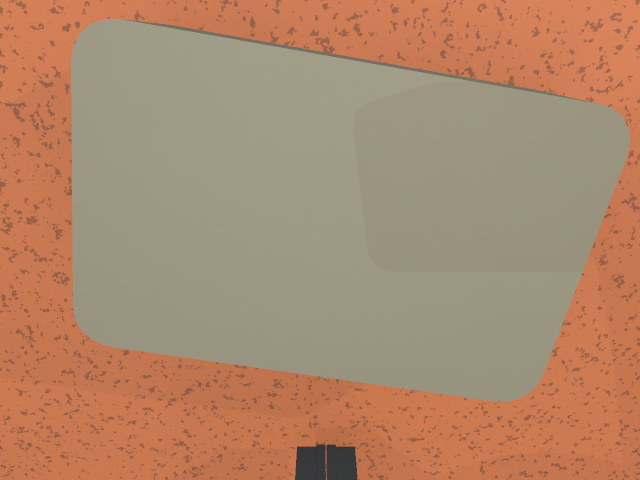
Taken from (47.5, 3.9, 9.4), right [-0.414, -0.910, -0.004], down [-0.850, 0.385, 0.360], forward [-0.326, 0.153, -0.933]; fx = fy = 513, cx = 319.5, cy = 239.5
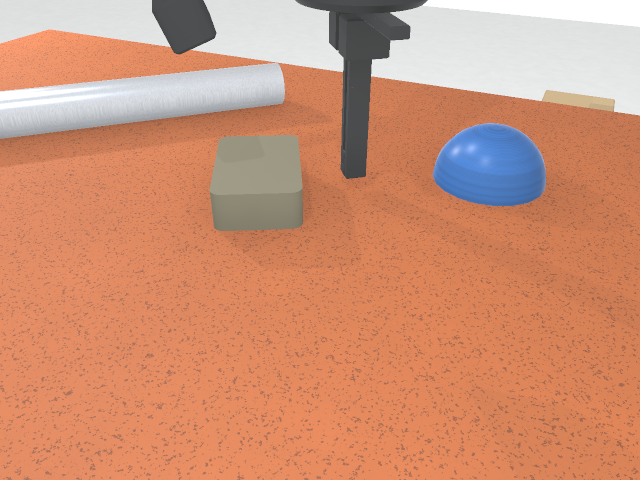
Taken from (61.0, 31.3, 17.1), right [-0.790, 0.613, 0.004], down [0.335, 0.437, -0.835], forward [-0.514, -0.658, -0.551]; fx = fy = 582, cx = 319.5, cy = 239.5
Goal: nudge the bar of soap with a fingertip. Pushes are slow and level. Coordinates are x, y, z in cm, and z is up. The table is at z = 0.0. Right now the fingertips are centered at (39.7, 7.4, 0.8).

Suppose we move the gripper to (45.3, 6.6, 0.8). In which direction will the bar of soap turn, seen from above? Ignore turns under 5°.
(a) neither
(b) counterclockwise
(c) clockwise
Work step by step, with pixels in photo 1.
The push goes from (326, 465) to (237, 229).
In photo 1, it goes mostly up.
The center of mass is at (332, 213). Projected to the push's height, it's at (332, 208).
The push's line passes left of the center of mass.
Pushing up, left of the center of mass, turns it clockwise.
Answer: c
